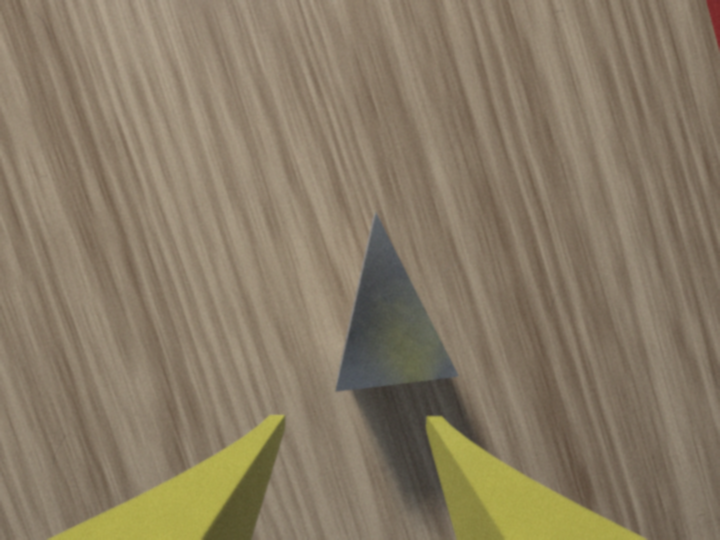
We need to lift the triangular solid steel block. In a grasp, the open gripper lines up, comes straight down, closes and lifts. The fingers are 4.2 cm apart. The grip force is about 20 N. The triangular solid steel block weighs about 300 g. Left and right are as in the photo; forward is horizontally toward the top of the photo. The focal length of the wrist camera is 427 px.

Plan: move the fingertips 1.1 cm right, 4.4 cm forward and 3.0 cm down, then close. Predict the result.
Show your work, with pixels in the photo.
Open fingertips: (330, 268) and (445, 270)
Their height above the table: 1.7 cm
Way in: clear.
The fingers overlap it by 1.6 cm from their tips.
Width at the pads: 1.6 cm
Once gripped, the pads press on it about 20° from head-on.
Weight: about 300 g
Center of mass: (386, 319), 1.8 cm horizontally from the middle of where it's gripped
The pads can hold that.
Answer: It's held firmly, and lifts cleanly.
